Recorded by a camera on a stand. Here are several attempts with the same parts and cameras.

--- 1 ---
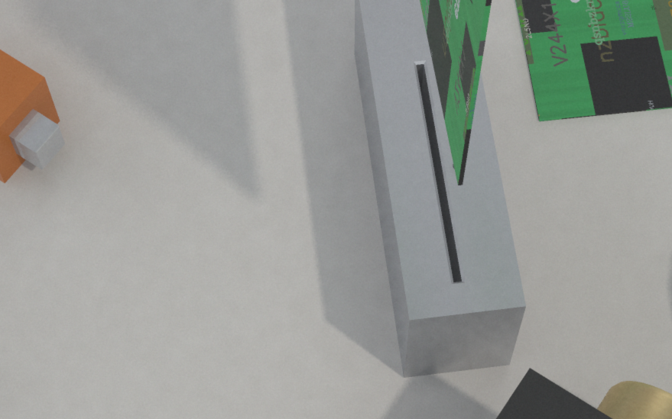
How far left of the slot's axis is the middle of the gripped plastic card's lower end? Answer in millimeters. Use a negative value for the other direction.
3.0
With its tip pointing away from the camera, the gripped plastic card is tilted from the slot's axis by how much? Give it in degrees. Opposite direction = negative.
-1.0
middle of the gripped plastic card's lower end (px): (435, 65)
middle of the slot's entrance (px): (438, 168)

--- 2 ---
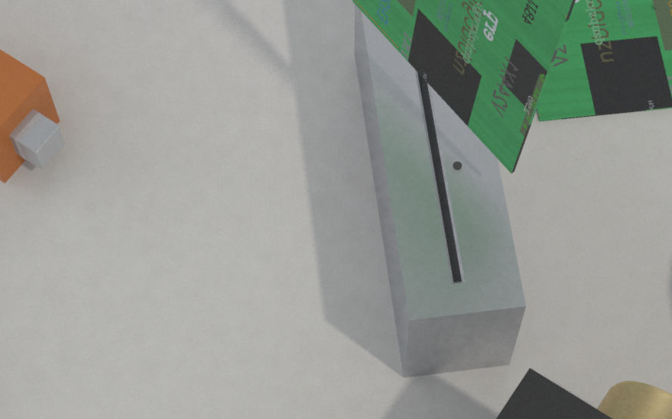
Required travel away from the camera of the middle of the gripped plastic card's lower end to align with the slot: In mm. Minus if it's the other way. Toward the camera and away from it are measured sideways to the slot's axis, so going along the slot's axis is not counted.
-13.6
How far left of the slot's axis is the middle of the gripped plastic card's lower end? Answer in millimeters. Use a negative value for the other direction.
3.5
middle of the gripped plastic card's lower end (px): (431, 84)
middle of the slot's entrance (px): (438, 168)

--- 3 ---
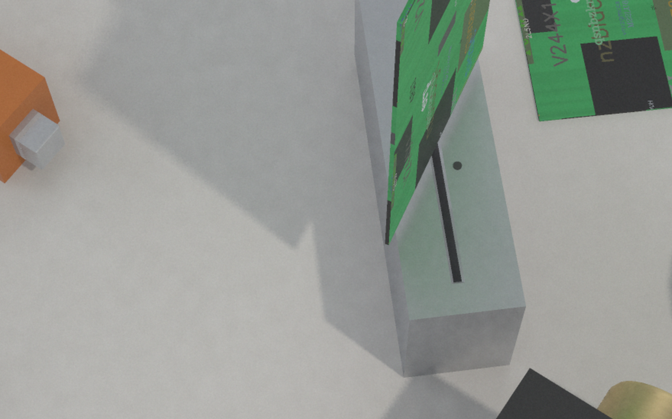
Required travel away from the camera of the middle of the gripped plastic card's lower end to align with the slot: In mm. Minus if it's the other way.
-3.9
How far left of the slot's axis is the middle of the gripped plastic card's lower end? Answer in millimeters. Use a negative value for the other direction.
1.3
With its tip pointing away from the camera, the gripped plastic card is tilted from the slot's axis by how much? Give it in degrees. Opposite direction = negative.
0.0
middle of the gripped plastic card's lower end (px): (435, 143)
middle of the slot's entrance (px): (438, 168)

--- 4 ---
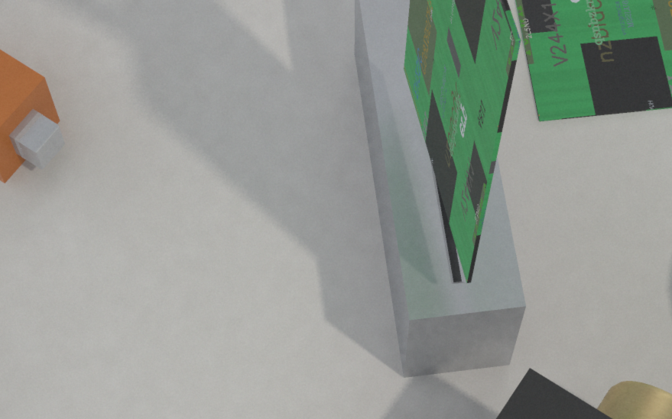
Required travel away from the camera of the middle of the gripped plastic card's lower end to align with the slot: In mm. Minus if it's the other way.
6.8
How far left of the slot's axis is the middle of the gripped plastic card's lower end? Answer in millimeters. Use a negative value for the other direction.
0.4
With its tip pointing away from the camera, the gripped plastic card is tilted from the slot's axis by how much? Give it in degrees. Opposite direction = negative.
-2.8
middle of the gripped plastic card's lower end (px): (436, 172)
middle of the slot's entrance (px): (438, 168)

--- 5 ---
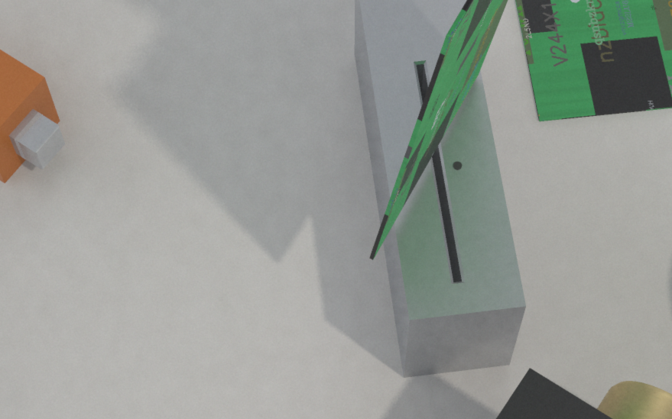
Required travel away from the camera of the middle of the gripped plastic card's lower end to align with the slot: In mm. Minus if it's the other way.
0.8
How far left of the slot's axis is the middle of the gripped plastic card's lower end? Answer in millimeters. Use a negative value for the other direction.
2.9
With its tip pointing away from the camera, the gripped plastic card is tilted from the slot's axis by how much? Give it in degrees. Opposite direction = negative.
-1.8
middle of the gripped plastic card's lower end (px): (425, 163)
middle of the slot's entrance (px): (438, 168)

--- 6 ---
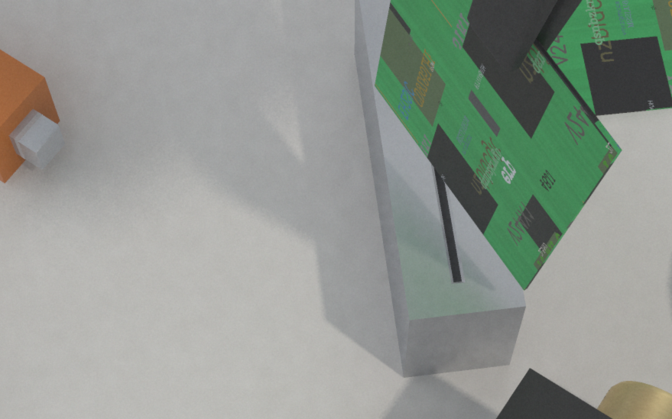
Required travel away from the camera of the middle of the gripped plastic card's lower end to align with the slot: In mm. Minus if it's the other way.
11.7
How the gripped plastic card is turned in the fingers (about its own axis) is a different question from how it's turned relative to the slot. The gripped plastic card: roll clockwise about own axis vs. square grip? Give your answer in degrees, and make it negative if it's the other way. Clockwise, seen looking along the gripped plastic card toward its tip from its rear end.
-1.2
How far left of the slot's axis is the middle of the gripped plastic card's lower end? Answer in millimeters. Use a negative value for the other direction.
-2.9
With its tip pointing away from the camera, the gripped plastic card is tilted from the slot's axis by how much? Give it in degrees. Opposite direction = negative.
8.4
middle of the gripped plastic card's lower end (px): (449, 185)
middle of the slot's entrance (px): (438, 168)

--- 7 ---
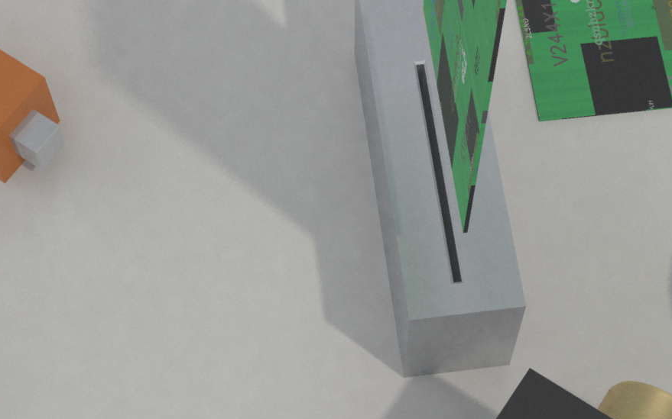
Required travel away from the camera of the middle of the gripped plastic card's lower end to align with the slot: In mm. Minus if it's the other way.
0.0
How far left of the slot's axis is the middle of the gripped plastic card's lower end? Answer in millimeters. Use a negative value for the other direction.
0.0
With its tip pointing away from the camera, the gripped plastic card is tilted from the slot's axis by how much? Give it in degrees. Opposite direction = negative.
0.0
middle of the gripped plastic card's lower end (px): (444, 116)
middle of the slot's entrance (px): (438, 168)

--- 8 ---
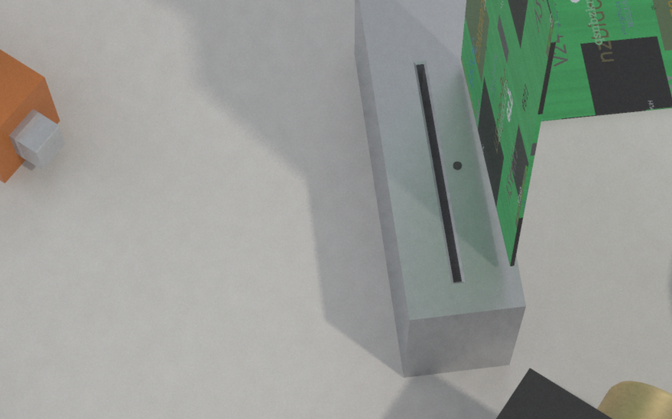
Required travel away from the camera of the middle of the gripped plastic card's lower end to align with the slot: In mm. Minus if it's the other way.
-2.1
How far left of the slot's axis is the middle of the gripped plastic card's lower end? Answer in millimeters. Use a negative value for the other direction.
-10.2
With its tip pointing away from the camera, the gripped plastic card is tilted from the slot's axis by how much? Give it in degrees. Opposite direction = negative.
-3.2
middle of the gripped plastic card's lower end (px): (486, 158)
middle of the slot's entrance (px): (438, 168)
